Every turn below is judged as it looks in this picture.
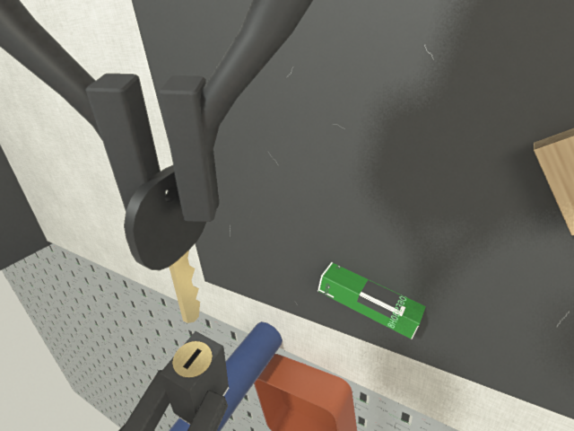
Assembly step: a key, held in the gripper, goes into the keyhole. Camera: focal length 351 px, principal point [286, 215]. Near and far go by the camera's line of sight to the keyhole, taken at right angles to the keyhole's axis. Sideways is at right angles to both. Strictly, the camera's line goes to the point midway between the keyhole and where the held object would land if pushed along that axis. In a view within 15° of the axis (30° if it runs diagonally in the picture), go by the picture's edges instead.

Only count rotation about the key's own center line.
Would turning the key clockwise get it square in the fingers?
no
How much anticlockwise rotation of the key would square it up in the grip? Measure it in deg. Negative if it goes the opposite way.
27
